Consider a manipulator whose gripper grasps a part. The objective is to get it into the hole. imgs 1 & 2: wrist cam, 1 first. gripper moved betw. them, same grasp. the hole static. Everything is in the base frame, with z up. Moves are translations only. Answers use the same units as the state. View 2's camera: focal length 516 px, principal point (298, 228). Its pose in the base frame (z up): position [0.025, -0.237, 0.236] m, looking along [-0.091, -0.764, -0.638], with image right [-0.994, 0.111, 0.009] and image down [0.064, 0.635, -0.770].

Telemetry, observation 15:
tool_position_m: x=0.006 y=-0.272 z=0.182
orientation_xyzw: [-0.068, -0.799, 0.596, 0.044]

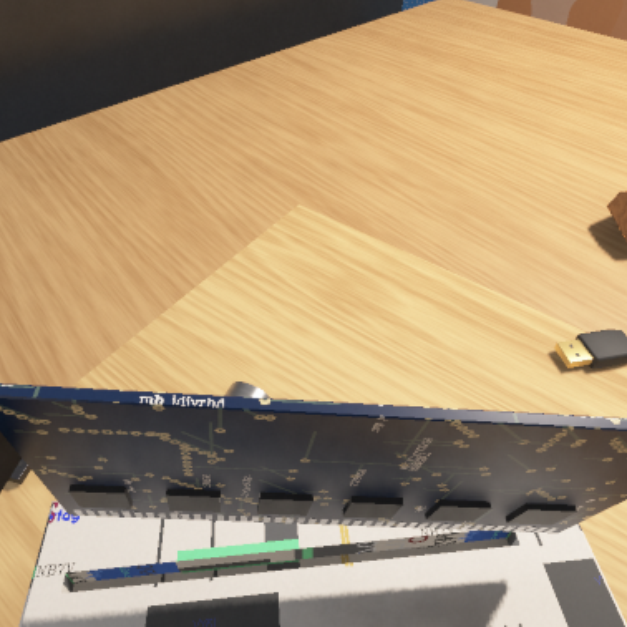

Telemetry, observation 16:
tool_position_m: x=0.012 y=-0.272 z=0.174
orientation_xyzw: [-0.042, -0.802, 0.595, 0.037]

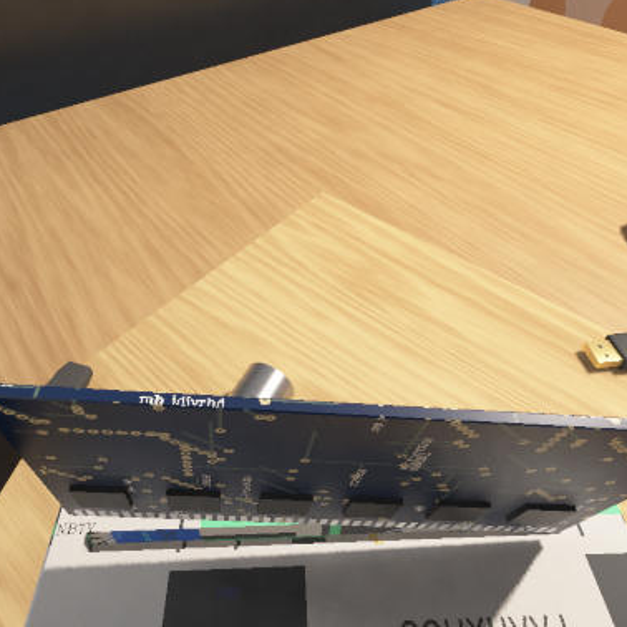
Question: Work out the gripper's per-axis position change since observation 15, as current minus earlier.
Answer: x=0.006 y=0.000 z=-0.008
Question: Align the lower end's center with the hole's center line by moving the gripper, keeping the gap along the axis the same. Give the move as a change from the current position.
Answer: x=-0.001 y=0.000 z=0.000
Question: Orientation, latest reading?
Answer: [-0.042, -0.802, 0.595, 0.037]
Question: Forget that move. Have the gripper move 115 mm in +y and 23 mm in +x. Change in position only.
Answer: x=0.023 y=0.115 z=0.000
